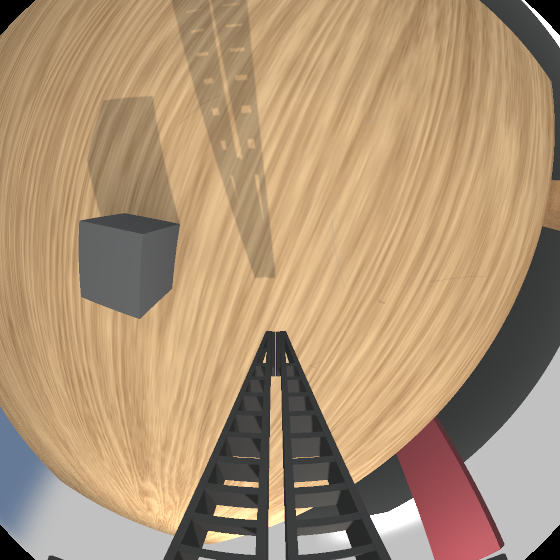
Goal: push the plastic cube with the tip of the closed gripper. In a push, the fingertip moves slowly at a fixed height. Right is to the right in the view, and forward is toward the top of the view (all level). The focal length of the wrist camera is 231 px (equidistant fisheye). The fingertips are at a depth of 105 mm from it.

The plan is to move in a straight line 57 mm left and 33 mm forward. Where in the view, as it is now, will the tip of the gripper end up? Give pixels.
[149, 268]

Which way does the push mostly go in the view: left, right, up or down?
left

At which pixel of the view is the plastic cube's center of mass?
[128, 258]

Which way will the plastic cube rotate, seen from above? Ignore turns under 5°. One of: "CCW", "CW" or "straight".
straight

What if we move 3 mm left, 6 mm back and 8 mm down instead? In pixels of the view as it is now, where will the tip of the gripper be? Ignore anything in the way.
[271, 337]

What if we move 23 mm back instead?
[276, 373]

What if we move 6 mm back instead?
[276, 346]
